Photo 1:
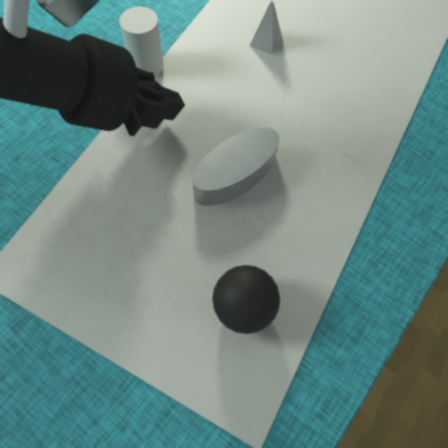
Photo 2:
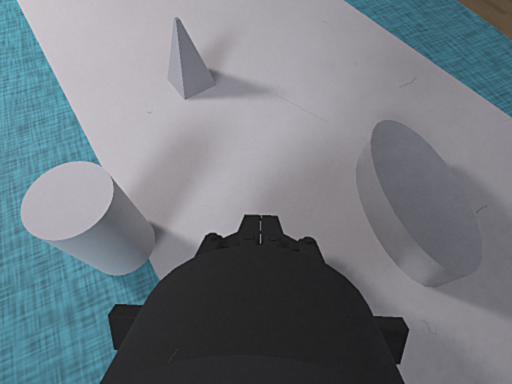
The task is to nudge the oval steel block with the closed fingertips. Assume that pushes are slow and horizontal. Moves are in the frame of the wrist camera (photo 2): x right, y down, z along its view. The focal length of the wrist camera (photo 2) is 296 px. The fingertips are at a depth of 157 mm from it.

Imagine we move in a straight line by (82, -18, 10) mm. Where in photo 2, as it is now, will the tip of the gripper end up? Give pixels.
(405, 198)

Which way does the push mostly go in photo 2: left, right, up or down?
right

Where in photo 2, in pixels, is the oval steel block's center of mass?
(408, 199)

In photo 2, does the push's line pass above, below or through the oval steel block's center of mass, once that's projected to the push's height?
Through it

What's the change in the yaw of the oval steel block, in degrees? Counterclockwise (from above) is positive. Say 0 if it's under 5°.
0

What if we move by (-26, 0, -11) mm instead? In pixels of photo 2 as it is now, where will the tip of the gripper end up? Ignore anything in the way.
(207, 236)

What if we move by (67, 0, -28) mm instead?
(416, 242)

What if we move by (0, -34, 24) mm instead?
(259, 171)

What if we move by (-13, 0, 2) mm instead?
(236, 233)
